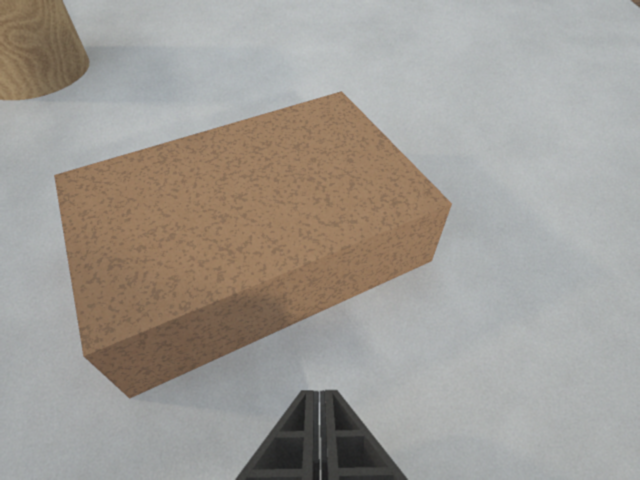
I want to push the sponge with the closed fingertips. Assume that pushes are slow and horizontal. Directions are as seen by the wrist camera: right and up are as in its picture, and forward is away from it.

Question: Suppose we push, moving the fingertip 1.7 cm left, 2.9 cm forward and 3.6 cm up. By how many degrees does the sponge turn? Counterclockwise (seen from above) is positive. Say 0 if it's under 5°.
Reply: 0
